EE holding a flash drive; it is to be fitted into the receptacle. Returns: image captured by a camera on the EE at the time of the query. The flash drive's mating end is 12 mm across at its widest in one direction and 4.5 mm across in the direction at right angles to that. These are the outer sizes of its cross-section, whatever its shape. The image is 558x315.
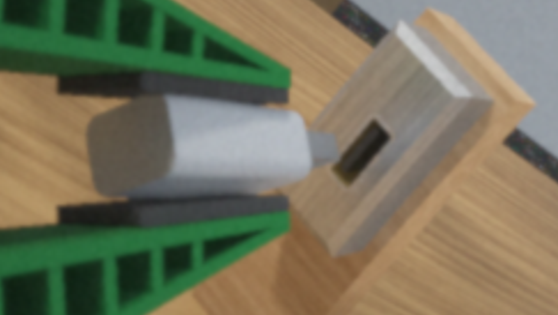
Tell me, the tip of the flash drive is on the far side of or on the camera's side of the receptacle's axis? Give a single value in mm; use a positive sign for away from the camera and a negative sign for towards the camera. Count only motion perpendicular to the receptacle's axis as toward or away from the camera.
4.3
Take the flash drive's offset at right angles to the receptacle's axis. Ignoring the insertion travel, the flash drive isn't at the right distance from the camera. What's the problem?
It's too far from the camera.
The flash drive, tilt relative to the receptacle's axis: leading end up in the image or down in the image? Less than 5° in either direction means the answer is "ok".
ok
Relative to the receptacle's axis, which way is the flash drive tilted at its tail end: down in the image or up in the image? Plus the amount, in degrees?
Up, 2.0°
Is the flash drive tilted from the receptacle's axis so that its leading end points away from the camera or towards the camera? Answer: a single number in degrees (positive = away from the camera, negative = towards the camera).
-0.6
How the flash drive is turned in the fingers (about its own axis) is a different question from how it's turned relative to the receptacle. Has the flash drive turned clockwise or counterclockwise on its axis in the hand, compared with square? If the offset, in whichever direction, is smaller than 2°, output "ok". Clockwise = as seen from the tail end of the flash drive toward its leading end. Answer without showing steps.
Counterclockwise
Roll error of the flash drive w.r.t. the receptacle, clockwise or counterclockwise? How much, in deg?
Clockwise, 30.7°
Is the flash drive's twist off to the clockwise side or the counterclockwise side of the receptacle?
clockwise
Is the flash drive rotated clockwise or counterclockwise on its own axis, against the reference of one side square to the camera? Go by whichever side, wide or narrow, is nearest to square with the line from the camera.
Counterclockwise
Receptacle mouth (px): x=360, y=153
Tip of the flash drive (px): x=307, y=156
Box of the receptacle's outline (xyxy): [329, 116, 392, 189]
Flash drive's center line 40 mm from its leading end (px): x=157, y=147
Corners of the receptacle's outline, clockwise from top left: x=374, y=116, x=392, y=137, x=347, y=189, x=329, y=169
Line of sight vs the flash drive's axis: 29.6°
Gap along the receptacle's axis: 11.8 mm
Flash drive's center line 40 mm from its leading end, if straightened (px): x=159, y=158
